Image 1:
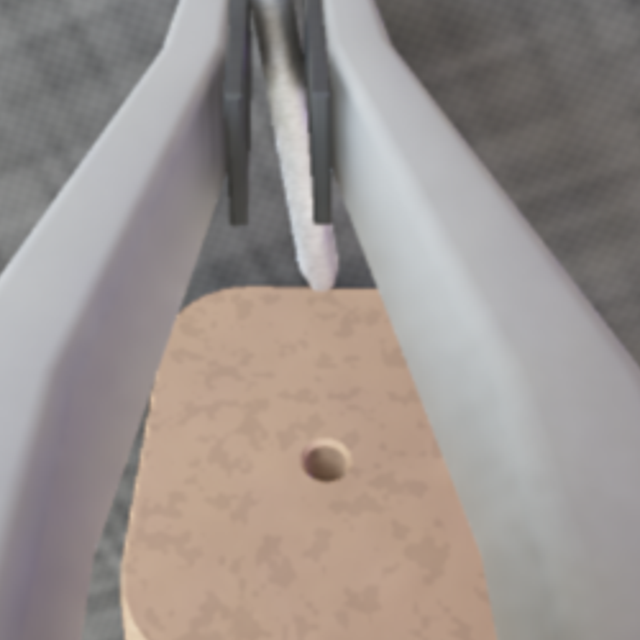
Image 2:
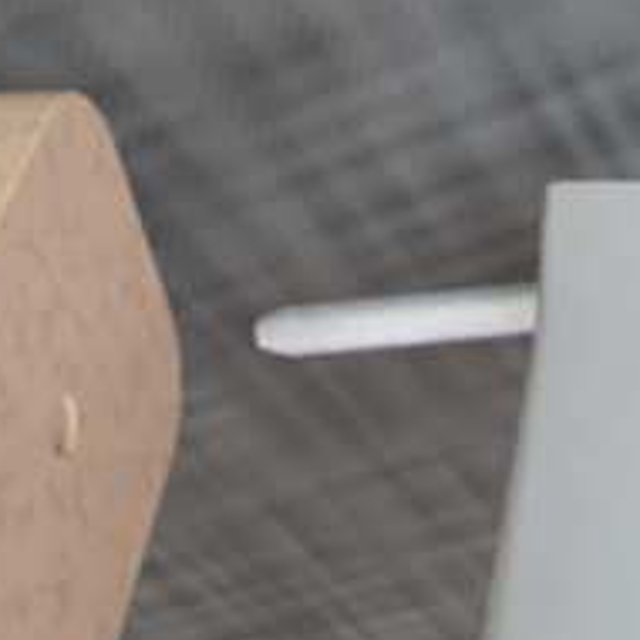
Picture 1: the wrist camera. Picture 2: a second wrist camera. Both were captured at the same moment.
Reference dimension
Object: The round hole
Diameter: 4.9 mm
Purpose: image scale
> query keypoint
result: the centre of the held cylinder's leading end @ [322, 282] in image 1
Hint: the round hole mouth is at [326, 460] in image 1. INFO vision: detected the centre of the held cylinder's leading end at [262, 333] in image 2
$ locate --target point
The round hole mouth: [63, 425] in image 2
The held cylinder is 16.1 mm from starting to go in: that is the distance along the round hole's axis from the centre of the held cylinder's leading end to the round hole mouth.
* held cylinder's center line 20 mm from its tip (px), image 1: [297, 143]

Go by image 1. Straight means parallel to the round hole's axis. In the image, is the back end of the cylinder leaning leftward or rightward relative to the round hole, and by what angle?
Leftward, 8°

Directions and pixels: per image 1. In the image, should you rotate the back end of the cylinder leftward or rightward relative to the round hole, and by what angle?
Rightward, 8°
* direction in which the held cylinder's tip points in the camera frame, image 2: [-0.98, 0.09, 0.15]
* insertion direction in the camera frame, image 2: [-1.00, 0.00, 0.05]
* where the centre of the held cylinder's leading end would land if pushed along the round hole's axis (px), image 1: [323, 384]

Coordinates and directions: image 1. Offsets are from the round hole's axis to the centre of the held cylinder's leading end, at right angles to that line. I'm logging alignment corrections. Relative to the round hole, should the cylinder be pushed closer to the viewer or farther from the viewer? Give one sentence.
It should be pushed closer to the viewer.

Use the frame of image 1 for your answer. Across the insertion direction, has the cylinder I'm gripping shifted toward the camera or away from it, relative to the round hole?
It has shifted away from the camera.
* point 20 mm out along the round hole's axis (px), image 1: [325, 325]
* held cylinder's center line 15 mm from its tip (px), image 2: [415, 319]
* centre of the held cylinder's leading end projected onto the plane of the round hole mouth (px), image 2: [95, 334]

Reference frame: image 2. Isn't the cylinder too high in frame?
Yes

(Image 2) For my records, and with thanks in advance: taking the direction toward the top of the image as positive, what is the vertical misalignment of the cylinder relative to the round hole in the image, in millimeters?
+8 mm
